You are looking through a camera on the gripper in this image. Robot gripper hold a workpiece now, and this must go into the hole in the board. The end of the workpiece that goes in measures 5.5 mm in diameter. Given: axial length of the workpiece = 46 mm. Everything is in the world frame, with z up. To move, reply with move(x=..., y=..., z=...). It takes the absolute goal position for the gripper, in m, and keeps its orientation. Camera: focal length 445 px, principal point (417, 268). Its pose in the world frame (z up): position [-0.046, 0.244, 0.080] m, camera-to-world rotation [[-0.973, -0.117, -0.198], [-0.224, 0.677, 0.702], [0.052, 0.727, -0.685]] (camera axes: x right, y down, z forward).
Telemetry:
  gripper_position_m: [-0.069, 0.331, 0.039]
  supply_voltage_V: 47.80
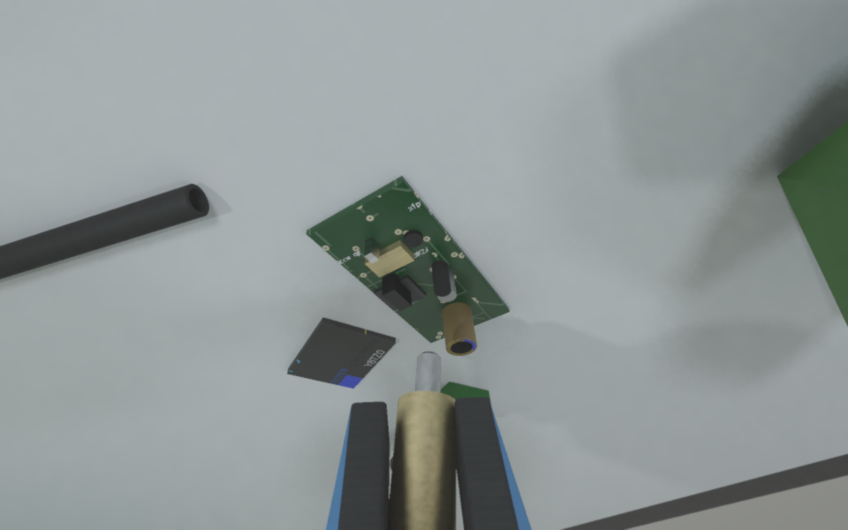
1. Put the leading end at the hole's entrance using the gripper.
move(x=-0.082, y=0.343, z=0.028)
